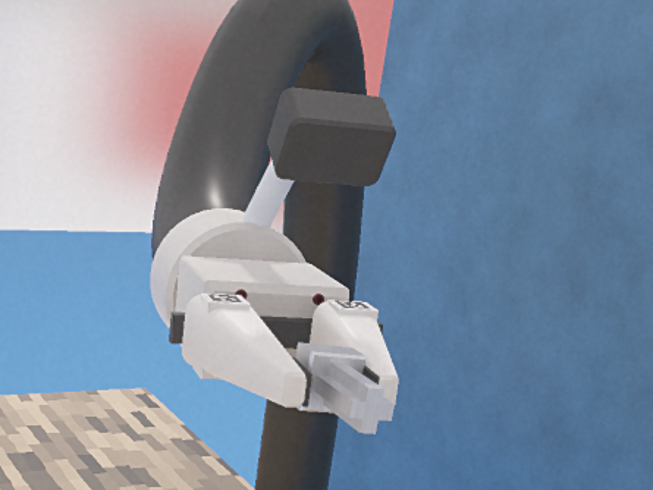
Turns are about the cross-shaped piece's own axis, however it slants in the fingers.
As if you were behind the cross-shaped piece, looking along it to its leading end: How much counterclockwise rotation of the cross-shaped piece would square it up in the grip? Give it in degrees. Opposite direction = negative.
-4

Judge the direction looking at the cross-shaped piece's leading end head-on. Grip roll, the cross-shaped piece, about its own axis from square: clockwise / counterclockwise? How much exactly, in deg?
Clockwise, 4°

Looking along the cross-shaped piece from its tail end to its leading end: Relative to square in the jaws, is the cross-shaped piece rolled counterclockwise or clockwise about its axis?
Counterclockwise
